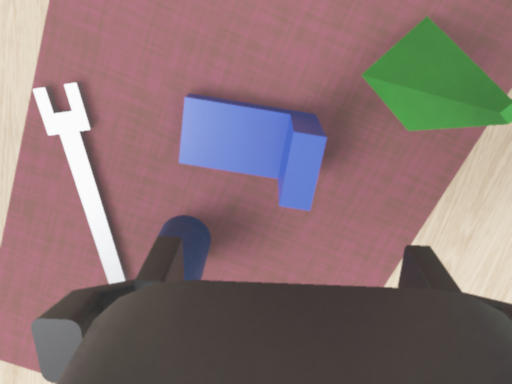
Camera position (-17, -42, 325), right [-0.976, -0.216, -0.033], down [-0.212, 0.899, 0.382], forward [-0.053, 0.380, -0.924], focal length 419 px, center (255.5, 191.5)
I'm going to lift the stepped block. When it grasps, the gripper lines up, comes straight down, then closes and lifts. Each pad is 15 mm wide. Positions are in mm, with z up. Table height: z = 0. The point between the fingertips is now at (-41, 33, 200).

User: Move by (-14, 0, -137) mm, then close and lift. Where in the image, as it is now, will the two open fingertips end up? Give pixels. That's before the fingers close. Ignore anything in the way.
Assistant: (245, 151) and (361, 155)

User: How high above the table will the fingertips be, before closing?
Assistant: 63 mm

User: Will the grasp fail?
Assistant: No

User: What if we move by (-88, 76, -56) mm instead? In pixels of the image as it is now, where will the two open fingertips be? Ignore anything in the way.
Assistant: (339, 352) and (476, 358)

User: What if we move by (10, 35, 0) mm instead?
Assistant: (144, 331) and (342, 339)

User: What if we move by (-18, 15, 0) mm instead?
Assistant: (226, 304) and (433, 312)

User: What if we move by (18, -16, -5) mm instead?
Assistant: (142, 200) and (363, 208)
